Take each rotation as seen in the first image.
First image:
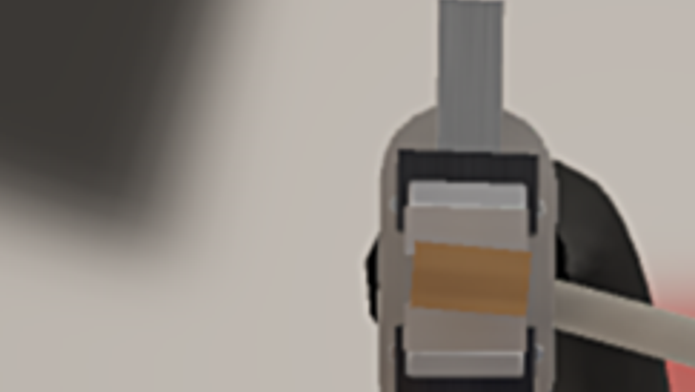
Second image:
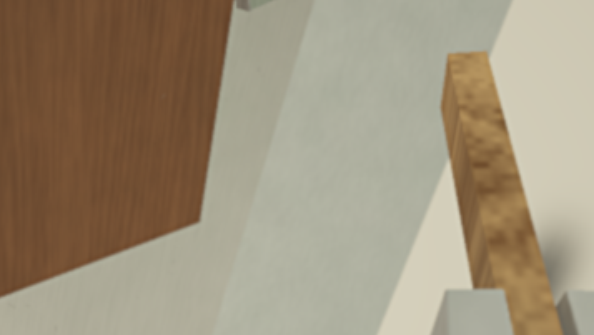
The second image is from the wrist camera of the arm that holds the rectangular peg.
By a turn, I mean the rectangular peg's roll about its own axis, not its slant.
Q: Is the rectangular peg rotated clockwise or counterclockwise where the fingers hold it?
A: clockwise
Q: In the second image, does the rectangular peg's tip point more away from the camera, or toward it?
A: away
